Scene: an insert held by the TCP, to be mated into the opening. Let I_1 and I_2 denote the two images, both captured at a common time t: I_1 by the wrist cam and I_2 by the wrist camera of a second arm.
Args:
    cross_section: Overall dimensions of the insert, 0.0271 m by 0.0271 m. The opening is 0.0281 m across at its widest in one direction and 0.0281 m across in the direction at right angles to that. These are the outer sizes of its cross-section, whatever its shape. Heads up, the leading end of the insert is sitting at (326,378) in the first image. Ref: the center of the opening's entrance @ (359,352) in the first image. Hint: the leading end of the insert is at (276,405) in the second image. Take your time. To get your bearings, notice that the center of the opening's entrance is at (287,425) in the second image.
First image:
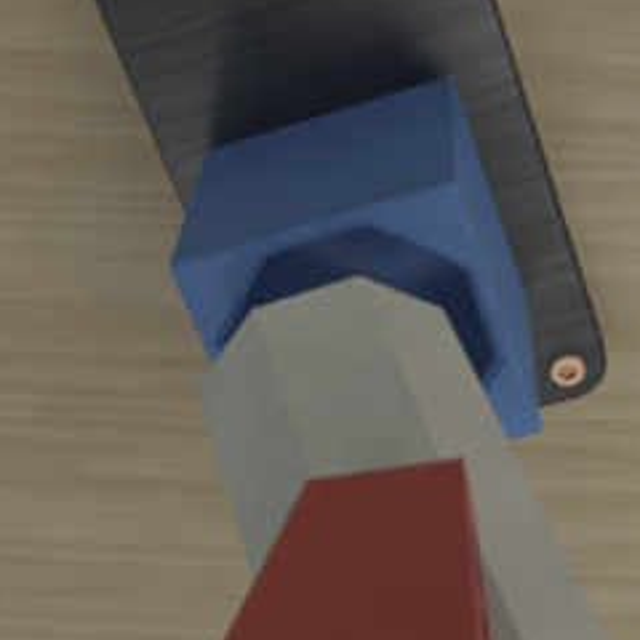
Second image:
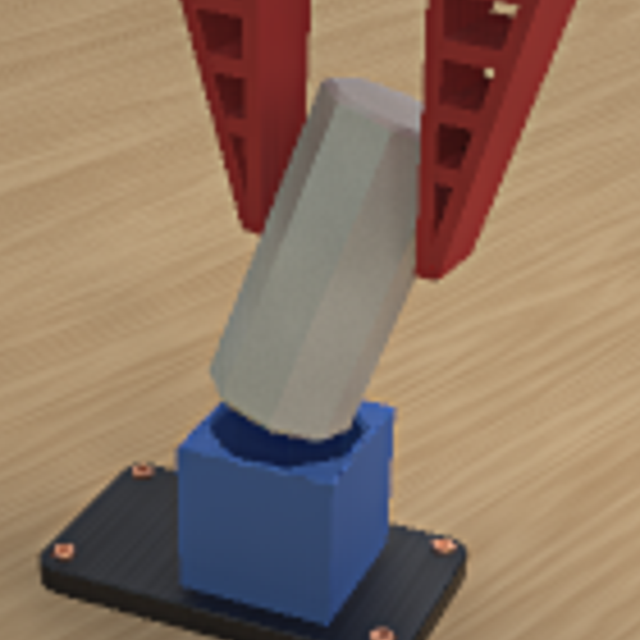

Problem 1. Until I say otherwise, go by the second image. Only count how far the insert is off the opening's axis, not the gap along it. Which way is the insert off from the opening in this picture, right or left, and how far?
Left, 2.3 mm
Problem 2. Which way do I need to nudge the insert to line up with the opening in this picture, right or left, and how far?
Right, 2.3 mm
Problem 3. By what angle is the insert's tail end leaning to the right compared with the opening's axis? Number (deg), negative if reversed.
20.5
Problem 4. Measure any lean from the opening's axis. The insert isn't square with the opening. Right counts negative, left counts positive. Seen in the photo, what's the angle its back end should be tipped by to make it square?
20.5°
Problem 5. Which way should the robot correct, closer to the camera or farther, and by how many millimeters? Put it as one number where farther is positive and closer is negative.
+2.3 mm
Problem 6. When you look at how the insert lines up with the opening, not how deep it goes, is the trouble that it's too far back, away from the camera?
No
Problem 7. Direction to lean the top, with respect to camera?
Toward the camera.
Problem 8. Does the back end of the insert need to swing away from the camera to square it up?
No
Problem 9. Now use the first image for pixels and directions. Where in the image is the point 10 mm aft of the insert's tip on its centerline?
(351,441)
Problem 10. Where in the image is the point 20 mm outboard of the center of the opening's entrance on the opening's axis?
(351,452)
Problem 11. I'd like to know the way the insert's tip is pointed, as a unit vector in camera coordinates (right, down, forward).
[-0.28, -0.58, 0.76]
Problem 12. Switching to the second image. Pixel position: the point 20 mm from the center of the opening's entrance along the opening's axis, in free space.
(289,333)
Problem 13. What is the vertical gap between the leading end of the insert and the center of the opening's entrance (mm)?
5.8 mm
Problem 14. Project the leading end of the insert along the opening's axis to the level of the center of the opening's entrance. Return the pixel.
(276,431)
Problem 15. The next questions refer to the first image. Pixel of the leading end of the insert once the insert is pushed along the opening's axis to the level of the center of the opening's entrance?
(329,351)
